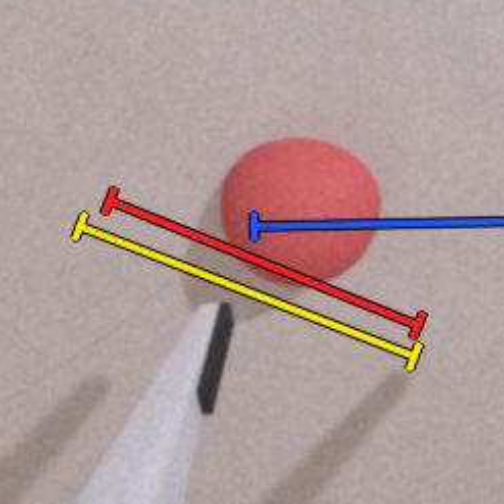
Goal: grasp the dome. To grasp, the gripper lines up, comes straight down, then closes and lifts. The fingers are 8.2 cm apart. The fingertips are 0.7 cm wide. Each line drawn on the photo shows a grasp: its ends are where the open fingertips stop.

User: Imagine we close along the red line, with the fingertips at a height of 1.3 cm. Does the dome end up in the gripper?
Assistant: No.
